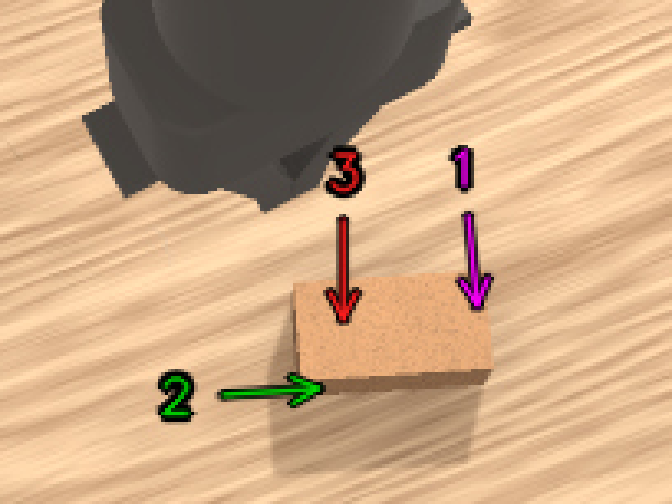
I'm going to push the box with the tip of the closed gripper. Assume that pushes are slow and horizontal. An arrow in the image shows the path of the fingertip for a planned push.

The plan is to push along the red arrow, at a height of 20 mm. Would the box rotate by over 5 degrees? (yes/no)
yes
